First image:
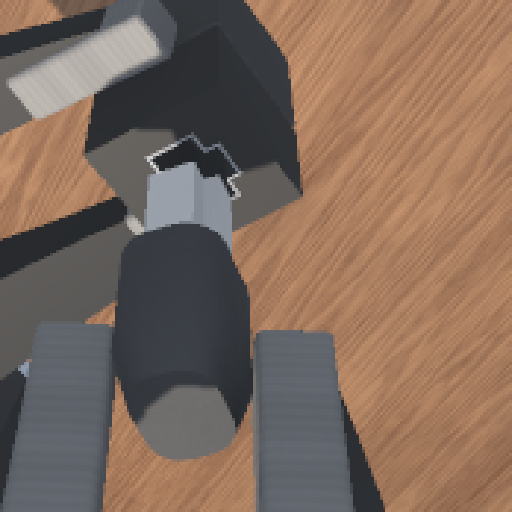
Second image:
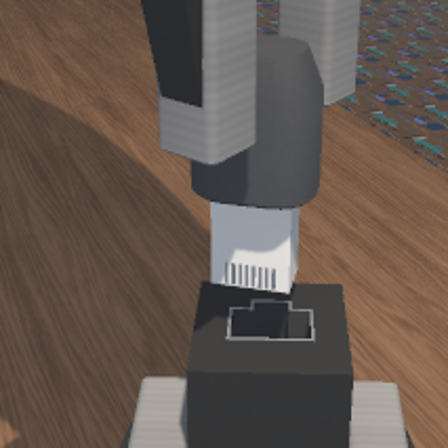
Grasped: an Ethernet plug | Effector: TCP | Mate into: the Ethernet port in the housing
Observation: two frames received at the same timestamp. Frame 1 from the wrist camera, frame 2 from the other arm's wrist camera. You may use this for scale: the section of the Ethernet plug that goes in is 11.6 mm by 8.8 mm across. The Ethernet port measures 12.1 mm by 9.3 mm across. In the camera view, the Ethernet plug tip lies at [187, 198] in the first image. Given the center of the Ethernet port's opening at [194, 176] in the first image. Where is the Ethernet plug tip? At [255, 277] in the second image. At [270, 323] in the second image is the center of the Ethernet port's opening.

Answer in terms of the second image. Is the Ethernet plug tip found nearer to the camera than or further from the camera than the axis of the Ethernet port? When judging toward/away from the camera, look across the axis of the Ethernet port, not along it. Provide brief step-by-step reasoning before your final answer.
The second image: tip at [255, 277], Ethernet port at [270, 323]
The first image: tip at [187, 198], Ethernet port at [194, 176]
Let g be the gap along the axis, d the offset away from the second image's camera, and s the offset to the right in the second image
s ≈ -2.5 mm
In the second image it looks 6.7 mm out along the axis: 0.81 g + 0.58 d + 0.01 s = 6.7
In the first image it looks 2.9 mm out along the axis: 0.62 g - 0.45 d + 0.64 s = 2.9
Solving: g = 7.8 mm, d = 0.7 mm
Answer: Further
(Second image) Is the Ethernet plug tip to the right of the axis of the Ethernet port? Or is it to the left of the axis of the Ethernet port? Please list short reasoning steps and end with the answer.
Tip at [255, 277], Ethernet port at [270, 323]
Gap along the axis ≈ 7.8 mm
Pushed straight in, it lands at [254, 320]
Its miss has a component of 16.2 px to the left
Scale that way ≈ 6.54 px/mm
Offset = 16.2 / 6.54 = 2.5 mm
Answer: Left
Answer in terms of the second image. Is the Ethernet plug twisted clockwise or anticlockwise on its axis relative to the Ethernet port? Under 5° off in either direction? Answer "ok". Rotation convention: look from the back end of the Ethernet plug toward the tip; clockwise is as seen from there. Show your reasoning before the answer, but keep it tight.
Across its tip, its midline runs from [217, 272] to [293, 282]
Matched to the Ethernet port, that would run from [216, 276] to [293, 278]
So it's rolled about 12° clockwise
Answer: Clockwise
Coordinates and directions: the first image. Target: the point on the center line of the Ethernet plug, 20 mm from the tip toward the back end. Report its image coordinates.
[184, 306]
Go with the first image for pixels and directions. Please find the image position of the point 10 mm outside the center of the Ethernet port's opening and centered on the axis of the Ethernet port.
[192, 223]
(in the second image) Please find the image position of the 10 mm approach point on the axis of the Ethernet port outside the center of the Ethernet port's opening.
[272, 267]
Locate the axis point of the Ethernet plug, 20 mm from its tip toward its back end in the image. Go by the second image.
[256, 154]
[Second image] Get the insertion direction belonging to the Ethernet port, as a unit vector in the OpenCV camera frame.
[-0.02, 0.93, 0.37]
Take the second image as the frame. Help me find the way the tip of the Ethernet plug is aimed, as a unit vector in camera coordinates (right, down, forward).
[-0.02, 0.93, 0.36]
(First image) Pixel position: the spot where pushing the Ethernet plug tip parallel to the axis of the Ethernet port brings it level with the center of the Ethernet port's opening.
[188, 163]
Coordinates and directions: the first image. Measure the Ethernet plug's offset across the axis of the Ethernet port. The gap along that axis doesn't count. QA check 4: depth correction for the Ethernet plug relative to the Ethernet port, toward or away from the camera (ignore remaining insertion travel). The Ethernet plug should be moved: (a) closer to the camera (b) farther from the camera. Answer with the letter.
b
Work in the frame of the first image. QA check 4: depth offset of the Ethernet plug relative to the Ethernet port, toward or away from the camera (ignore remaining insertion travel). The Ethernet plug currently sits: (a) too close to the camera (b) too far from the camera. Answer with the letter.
a
